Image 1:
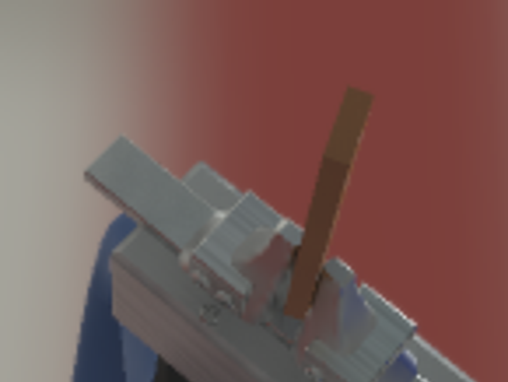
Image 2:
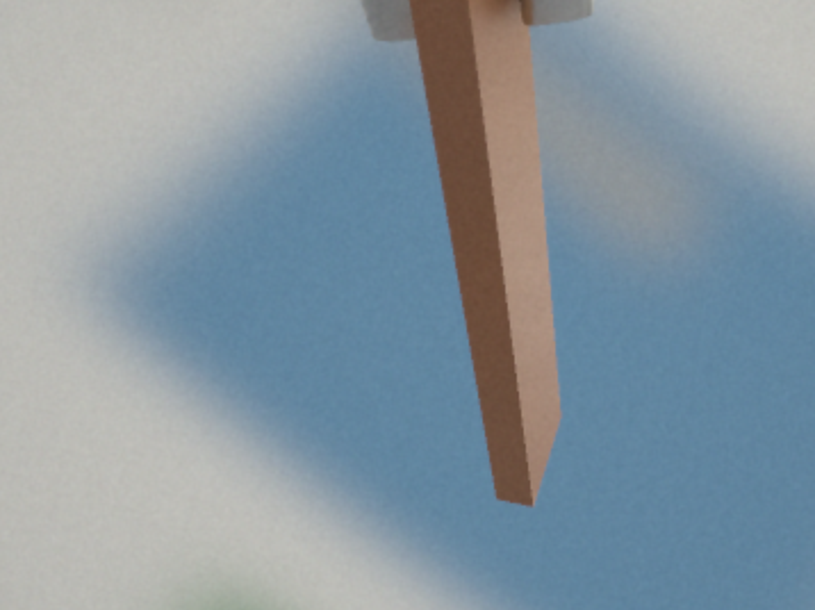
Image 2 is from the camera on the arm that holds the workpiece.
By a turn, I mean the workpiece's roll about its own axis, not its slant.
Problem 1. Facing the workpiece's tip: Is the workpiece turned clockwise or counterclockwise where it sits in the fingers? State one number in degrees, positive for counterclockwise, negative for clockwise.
21
